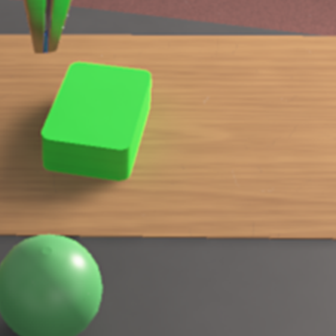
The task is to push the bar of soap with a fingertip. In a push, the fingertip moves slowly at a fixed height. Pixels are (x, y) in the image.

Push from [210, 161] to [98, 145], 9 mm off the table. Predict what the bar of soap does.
It slides, and turns clockwise by about 25° (seen from above).

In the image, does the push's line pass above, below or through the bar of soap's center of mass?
Below it

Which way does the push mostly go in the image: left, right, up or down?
left
